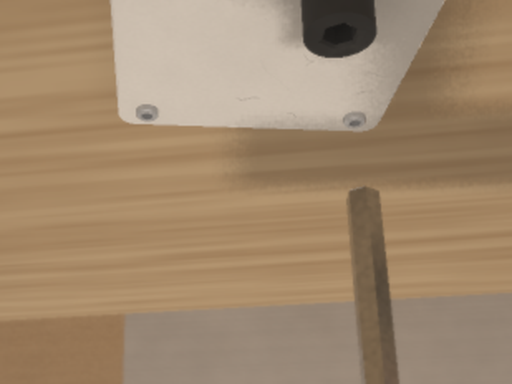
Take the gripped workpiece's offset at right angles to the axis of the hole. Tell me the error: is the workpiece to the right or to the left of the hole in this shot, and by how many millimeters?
To the right, 1.5 millimeters
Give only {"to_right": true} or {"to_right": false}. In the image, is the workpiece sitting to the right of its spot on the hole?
{"to_right": true}
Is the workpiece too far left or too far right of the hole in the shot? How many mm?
Right, 1.5 mm
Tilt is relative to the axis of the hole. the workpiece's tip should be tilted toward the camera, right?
yes
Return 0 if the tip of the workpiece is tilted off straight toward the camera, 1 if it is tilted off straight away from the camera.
1
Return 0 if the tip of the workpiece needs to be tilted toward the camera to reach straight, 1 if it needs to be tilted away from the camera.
0
